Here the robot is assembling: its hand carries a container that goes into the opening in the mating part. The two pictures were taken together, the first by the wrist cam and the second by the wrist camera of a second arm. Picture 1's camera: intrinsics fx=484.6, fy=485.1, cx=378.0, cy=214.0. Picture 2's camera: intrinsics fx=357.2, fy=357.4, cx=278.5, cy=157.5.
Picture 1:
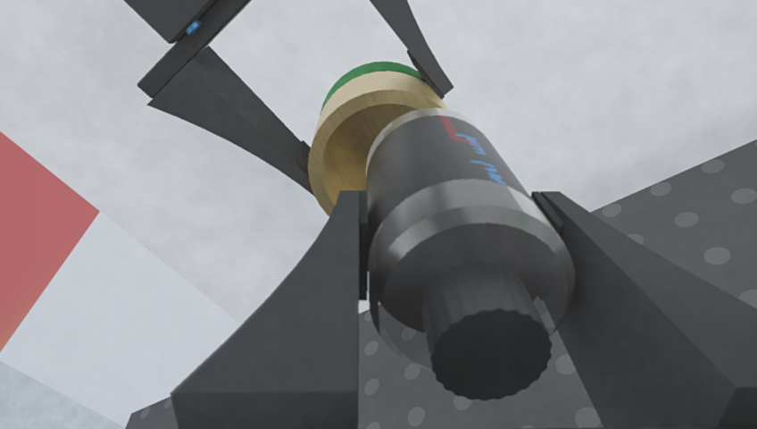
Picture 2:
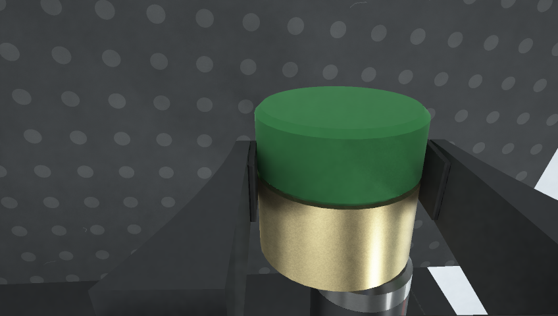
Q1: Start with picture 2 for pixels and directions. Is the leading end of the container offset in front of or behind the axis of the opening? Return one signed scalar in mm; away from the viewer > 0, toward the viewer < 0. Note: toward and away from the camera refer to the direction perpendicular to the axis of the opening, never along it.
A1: +5.8
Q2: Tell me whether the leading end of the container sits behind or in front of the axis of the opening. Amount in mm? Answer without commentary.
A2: behind, 5.8 mm
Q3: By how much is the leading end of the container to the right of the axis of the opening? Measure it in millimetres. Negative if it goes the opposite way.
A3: +9.8
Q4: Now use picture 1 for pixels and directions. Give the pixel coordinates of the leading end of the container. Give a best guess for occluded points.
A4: (428, 168)
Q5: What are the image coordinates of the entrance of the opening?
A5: (388, 170)
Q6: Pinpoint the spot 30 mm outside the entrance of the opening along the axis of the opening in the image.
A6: (395, 217)
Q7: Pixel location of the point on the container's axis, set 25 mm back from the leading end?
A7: (441, 208)
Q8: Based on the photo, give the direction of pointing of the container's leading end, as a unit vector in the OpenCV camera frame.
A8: [-0.03, -0.45, 0.89]
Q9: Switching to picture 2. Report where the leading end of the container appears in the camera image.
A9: (361, 253)
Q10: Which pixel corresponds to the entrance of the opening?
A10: (332, 237)
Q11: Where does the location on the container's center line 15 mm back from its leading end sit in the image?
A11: (358, 286)
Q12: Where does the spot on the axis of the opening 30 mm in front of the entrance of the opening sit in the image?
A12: (329, 306)
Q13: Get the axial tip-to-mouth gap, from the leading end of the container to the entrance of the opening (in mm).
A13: 9.4 mm
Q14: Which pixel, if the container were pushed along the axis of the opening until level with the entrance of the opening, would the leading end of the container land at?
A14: (363, 231)
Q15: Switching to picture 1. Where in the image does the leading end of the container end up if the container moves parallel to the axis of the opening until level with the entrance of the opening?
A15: (424, 156)
